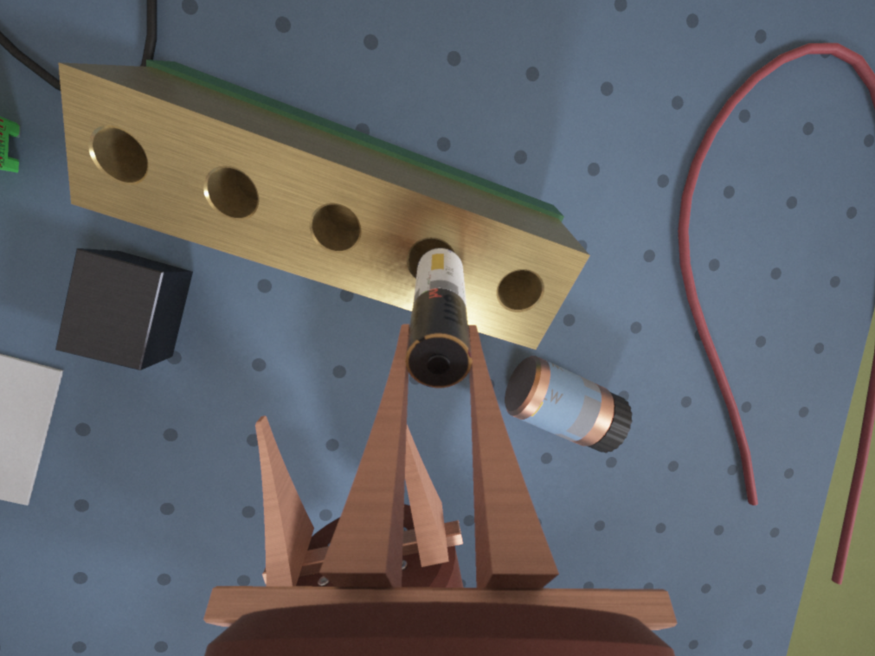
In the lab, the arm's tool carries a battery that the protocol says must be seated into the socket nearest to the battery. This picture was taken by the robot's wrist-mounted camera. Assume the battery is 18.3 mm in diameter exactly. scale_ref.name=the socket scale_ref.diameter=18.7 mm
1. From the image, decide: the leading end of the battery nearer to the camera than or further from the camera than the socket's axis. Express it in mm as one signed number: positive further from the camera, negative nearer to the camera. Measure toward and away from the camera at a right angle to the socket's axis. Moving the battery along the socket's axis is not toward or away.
3
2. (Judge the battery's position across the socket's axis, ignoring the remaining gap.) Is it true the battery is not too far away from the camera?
No
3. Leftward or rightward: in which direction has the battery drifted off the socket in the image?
Rightward
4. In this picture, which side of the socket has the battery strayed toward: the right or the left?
It has strayed toward the right.
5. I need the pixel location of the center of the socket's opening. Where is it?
(431, 261)
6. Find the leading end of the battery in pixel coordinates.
(440, 269)
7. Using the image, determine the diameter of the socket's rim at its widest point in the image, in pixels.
46 px
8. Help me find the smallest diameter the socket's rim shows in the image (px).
43 px
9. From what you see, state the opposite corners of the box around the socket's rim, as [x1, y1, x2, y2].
[408, 239, 454, 282]
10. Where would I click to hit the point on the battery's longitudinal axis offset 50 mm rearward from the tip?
(439, 334)
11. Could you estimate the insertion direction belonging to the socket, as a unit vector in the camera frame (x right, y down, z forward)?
[0.01, -0.51, 0.86]
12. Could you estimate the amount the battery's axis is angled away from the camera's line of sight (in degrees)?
23 degrees
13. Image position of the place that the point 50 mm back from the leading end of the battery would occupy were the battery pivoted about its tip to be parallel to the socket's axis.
(440, 333)
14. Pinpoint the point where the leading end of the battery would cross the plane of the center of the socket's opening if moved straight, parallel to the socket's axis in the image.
(440, 267)
